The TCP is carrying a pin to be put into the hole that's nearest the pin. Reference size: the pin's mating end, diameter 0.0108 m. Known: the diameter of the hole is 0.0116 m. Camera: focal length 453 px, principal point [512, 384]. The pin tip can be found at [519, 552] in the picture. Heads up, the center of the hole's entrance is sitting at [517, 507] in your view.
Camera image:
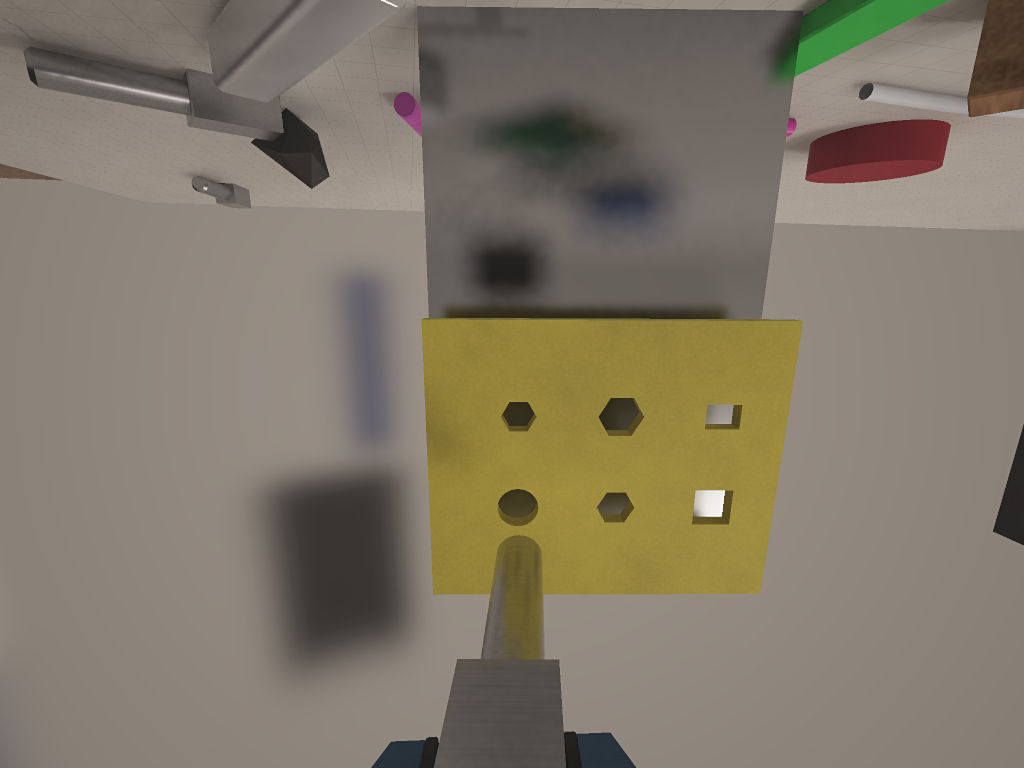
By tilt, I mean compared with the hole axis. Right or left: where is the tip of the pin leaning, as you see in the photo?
right

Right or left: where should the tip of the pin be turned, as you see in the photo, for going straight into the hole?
left

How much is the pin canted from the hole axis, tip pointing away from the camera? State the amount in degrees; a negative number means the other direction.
3

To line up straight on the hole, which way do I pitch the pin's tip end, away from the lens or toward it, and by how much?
Toward the lens, 3°
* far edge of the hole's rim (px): [518, 526]
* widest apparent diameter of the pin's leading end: 32 px
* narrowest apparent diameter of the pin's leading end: 29 px
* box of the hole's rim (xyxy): [497, 489, 538, 526]
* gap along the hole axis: 21.0 mm
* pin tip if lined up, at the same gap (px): [519, 552]
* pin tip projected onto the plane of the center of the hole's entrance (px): [517, 507]
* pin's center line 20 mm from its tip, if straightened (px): [522, 614]
